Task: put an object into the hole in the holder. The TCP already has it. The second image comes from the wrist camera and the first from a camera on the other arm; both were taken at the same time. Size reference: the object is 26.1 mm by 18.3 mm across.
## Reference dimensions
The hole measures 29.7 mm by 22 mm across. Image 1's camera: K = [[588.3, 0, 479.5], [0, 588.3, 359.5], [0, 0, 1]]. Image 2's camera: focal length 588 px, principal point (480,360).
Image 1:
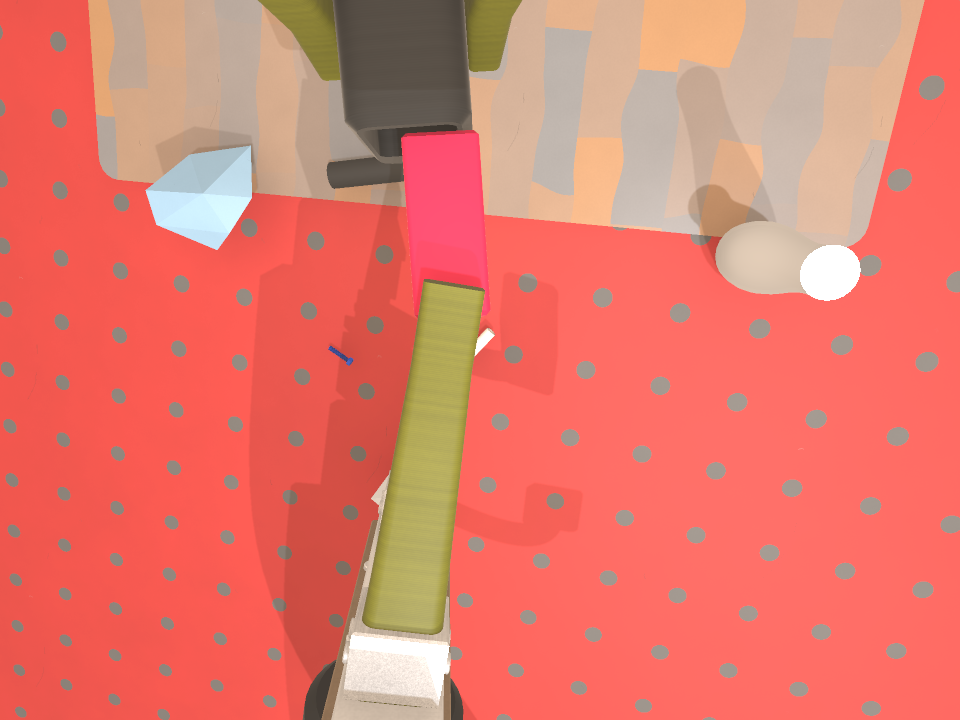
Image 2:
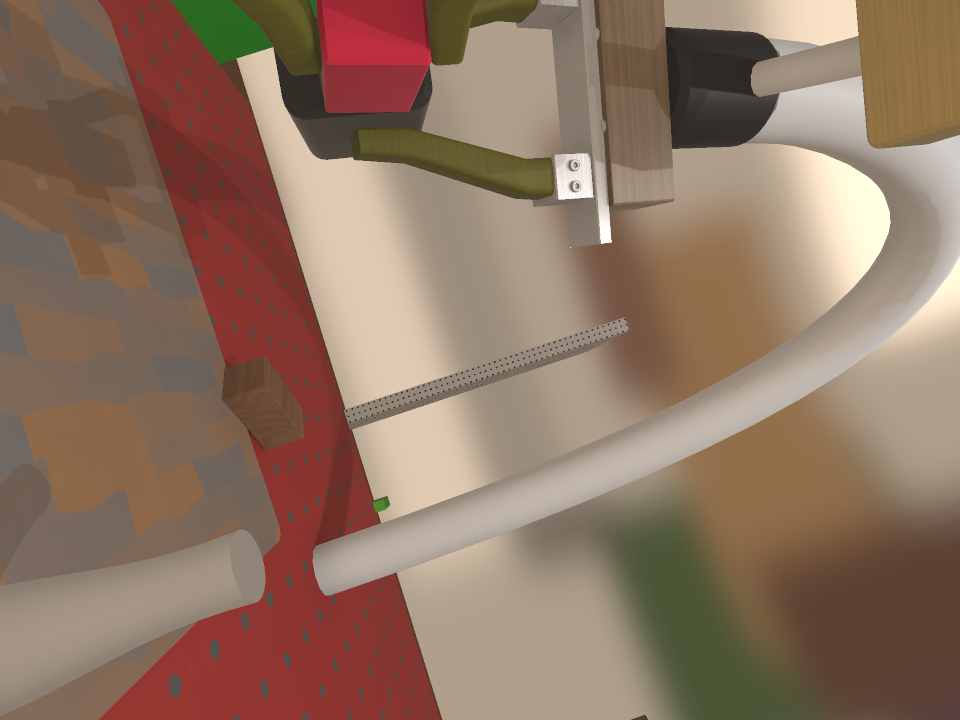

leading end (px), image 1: (440,146)
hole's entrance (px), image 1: (415,142)
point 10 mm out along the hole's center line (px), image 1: (418,183)
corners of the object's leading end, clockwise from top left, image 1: (405,133), (473,129), (470,158), (411,161)
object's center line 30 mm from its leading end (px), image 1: (448,265)
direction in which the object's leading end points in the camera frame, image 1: [-0.07, -1.00, -0.06]
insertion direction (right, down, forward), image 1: [-0.07, -0.99, -0.14]
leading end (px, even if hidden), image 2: (365,82)
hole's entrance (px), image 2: (366,62)
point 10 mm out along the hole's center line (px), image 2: (365,50)
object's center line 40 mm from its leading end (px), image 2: (374,28)
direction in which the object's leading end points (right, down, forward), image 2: [-0.24, -0.13, 0.96]
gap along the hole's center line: 1.3 mm
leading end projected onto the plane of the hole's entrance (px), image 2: (365,83)
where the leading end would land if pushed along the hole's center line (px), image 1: (440,141)
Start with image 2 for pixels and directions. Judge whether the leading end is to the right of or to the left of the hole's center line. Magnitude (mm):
left, 0.7 mm
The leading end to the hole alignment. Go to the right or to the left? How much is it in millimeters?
right, 0.7 mm
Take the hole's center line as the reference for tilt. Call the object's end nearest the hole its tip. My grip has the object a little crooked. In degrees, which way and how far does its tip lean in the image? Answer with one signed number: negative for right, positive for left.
4°
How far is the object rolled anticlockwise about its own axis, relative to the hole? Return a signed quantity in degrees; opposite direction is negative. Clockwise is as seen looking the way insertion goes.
-3
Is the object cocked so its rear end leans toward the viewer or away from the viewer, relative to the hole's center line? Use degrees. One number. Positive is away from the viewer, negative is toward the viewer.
1
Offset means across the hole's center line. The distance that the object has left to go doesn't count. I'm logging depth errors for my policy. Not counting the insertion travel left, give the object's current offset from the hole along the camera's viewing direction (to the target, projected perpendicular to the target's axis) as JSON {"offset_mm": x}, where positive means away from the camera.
{"offset_mm": -6.3}
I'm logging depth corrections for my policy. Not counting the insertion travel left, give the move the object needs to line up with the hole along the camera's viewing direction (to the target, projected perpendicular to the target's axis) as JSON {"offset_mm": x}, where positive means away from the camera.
{"offset_mm": 6.3}
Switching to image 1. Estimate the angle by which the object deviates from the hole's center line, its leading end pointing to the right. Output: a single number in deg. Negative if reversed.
0
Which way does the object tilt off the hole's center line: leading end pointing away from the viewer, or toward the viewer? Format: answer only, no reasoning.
away
